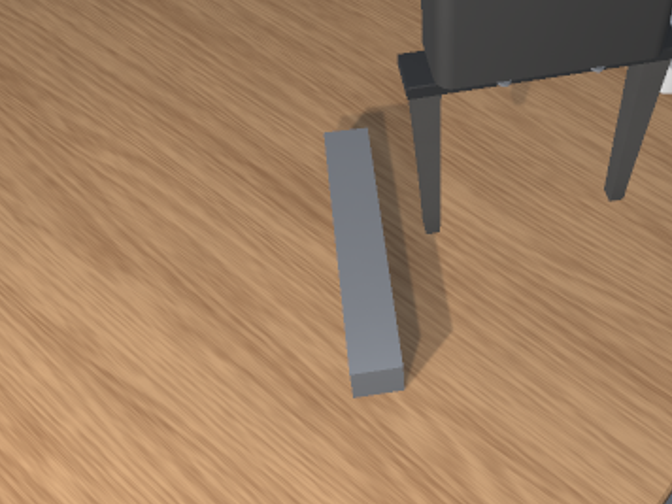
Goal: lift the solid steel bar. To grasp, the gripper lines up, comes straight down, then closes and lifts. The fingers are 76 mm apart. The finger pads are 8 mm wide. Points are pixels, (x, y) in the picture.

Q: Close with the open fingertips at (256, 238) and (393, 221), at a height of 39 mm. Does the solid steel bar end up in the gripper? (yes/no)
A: no
